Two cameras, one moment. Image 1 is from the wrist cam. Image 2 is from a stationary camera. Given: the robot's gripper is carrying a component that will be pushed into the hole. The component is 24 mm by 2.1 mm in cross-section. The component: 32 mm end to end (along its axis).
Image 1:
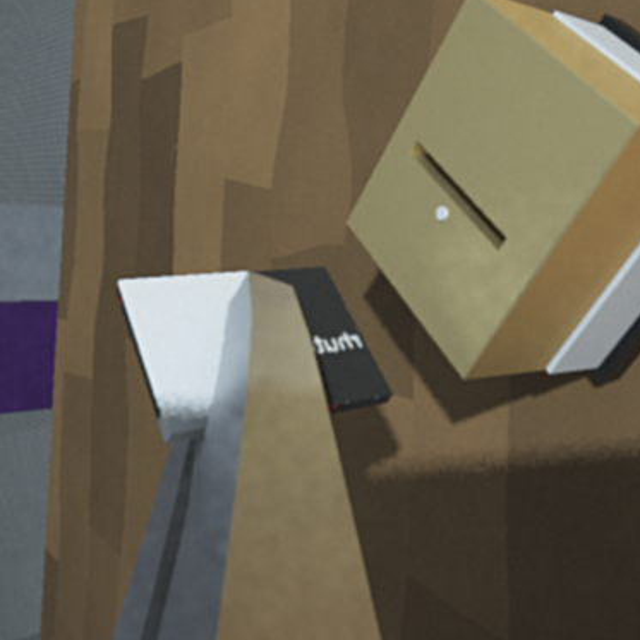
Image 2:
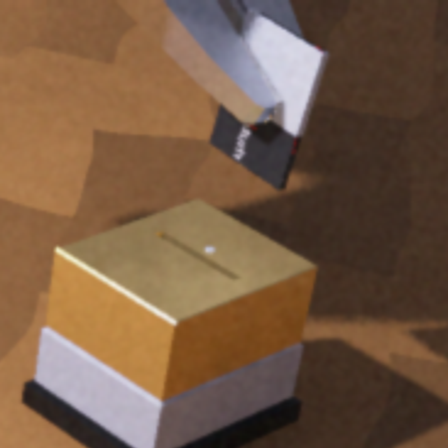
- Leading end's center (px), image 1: (355, 331)
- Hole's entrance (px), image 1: (455, 192)
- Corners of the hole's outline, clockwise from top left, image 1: (417, 140), (507, 238), (498, 251), (410, 152)
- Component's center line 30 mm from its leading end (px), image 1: (155, 355)
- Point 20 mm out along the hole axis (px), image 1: (352, 183)
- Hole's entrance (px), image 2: (197, 255)
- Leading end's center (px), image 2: (246, 166)
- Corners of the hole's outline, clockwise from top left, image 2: (154, 233), (162, 231), (241, 277), (233, 280)
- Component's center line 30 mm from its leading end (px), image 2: (285, 39)
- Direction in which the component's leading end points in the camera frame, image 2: [-0.21, 0.80, 0.57]
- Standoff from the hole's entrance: 12.8 mm
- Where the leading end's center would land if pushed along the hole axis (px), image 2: (236, 217)
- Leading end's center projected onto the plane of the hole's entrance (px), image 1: (418, 327)
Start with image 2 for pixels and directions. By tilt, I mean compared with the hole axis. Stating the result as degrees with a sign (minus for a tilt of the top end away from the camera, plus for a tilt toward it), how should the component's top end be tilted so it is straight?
+4°
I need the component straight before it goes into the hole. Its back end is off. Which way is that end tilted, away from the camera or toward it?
Away from the camera.
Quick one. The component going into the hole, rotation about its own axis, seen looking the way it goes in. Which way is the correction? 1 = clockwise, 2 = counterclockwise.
2
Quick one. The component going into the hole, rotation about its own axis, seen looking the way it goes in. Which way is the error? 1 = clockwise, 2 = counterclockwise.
1
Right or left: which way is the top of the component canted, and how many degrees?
Right, 6 degrees
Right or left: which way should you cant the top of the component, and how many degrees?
Left, 6 degrees
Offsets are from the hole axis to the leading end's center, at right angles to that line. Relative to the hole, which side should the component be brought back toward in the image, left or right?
Left
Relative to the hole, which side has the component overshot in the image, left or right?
Right
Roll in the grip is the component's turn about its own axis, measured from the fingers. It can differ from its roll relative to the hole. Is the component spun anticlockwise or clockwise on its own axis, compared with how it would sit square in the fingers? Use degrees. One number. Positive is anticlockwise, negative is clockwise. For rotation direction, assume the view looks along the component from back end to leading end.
0
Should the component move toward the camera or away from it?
toward
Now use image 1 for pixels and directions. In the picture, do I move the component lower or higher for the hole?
Move it higher in the picture.
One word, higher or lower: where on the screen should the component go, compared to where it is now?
higher
